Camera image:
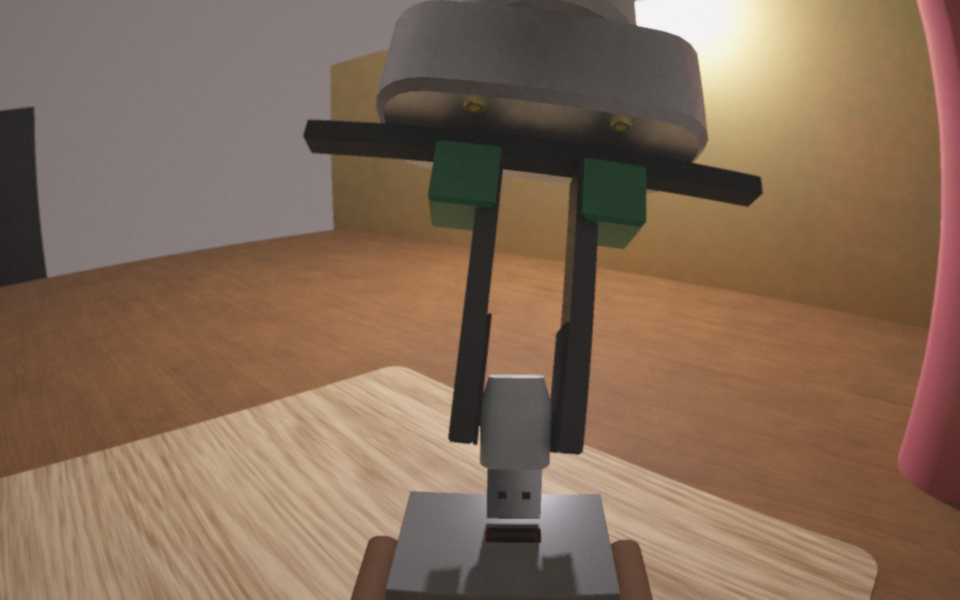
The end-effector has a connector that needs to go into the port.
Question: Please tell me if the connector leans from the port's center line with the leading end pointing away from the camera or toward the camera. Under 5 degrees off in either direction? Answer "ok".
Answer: toward
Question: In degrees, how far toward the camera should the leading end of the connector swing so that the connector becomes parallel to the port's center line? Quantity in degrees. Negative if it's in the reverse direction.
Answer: -21
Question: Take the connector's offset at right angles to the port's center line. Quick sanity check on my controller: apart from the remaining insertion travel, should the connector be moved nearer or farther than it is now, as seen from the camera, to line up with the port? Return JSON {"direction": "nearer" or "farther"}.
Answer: {"direction": "nearer"}
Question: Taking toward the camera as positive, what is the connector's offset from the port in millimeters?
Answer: -4 mm
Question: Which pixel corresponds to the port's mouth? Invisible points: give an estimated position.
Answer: [513, 535]
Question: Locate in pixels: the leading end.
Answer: [513, 515]
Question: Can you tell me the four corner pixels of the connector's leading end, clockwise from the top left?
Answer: [486, 511], [539, 512], [540, 519], [486, 518]
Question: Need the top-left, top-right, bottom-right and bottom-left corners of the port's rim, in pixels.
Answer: [485, 527], [540, 528], [541, 543], [484, 542]
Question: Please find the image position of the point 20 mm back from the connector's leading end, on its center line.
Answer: [515, 430]
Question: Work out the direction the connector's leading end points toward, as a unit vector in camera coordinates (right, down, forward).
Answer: [-0.01, 1.00, -0.03]
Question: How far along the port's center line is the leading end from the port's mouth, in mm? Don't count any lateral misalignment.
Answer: 2 mm
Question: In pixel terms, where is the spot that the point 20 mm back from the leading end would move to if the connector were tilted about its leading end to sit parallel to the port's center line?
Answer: [515, 443]
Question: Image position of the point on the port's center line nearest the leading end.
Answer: [513, 528]
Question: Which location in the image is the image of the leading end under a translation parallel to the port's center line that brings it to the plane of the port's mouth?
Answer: [513, 522]
